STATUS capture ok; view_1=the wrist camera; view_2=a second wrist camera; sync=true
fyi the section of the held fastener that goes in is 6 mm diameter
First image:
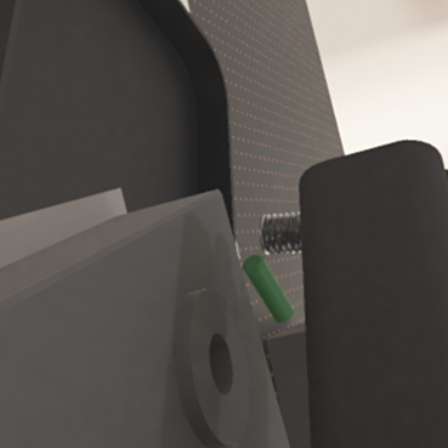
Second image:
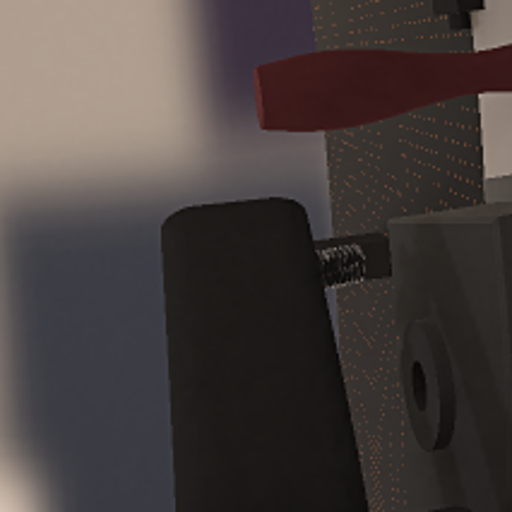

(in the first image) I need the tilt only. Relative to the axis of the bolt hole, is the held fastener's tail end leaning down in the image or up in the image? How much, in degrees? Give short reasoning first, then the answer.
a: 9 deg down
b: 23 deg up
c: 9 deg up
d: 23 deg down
Tip at [265, 234]
10 mm back along its center line: [329, 230]
If it were straight, that would be at [327, 219]
The difference has a component of 11.4 px down in the image
At about 7.04 px/mm, that's 11.4 / 7.04 = 1.6 mm
Its tail end leans asin(1.6 / 10) = 9° that way, so its tip points up in the image
=> a

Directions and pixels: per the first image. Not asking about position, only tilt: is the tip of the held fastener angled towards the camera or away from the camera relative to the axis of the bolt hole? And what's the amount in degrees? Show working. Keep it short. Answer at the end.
If it were straight, the held fastener would be seen about 73° from end-on
It's seen about 72° from end-on
Its tail end leans 73 - 72 = 1° towards the camera, so its tip points away from the camera
=> Away, 1 deg

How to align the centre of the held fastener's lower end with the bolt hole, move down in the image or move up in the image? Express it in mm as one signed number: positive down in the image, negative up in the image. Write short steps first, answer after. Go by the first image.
Tip at [265, 234], bolt hole at [221, 363]
Gap along the axis ≈ 4.7 mm
Pushed straight in, it lands at [236, 241]
Its miss has a component of 115.0 px up in the image
Scale that way ≈ 7.54 px/mm
Offset = 115.0 / 7.54 = 15.3 mm
=> 15.3

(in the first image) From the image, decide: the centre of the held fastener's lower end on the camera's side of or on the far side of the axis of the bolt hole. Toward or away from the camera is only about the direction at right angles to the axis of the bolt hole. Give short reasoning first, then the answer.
The first image: tip at [265, 234], bolt hole at [221, 363]
The second image: tip at [359, 262], bolt hole at [419, 386]
Let g be the gap along the axis, d the offset away from the first image's camera, and s the offset downward in the first image
s ≈ -15.3 mm
In the first image it looks 9.4 mm out along the axis: 0.93 g + 0.37 d + 0.03 s = 9.4
In the second image it looks -20.0 mm across the axis (down is positive): -0.9 d + 0.44 s = -20.0
Solving: g = 4.7 mm, d = 14.7 mm
=> Far side
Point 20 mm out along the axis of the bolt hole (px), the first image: [370, 332]
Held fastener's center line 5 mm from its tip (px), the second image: [328, 268]
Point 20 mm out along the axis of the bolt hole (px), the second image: [278, 407]
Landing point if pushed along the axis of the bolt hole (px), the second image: [388, 258]
